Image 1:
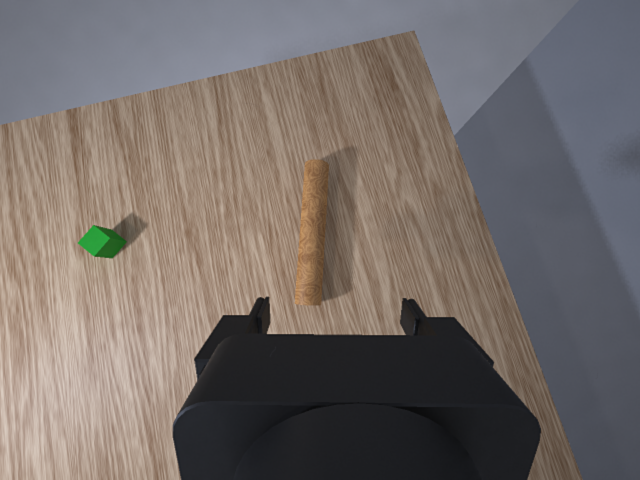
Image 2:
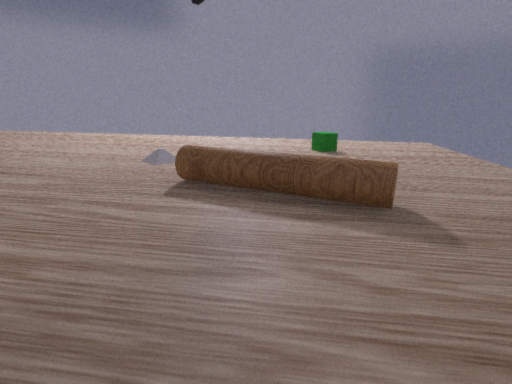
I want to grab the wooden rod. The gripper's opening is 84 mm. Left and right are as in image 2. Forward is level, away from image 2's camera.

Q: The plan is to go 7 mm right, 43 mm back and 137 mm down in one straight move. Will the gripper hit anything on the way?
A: Yes
